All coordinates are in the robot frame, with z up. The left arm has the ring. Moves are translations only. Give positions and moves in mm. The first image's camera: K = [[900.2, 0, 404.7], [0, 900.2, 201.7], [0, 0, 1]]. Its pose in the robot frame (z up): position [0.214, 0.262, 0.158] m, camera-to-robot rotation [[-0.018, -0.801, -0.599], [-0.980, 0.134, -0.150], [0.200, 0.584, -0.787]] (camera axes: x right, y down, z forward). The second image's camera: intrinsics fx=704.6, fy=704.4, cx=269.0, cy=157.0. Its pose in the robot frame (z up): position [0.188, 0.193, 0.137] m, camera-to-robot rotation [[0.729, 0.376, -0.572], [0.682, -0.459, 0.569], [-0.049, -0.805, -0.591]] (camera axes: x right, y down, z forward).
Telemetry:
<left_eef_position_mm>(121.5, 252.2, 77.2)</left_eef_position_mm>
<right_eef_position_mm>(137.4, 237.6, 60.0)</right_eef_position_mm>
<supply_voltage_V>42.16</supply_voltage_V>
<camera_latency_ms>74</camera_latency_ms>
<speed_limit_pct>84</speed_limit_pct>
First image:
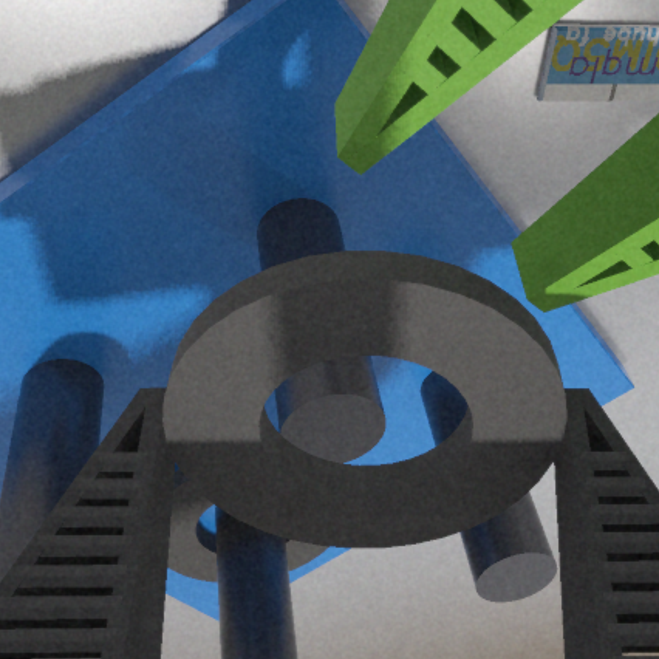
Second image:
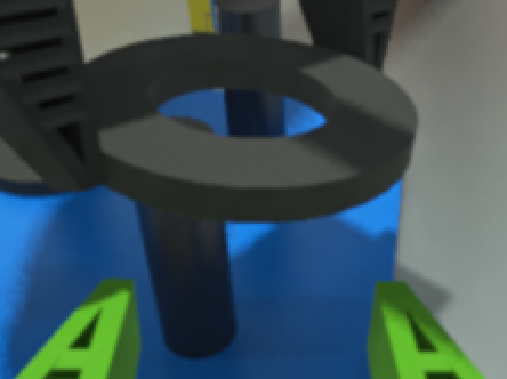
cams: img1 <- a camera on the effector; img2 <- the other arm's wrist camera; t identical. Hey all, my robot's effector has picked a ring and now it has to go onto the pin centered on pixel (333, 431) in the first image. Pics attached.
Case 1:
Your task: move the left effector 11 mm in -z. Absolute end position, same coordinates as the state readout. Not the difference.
(121.5, 252.2, 66.2)

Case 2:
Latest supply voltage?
42.16 V

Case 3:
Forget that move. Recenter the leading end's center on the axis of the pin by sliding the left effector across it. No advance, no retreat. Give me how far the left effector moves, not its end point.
(-24.5, 3.9, 0.0)
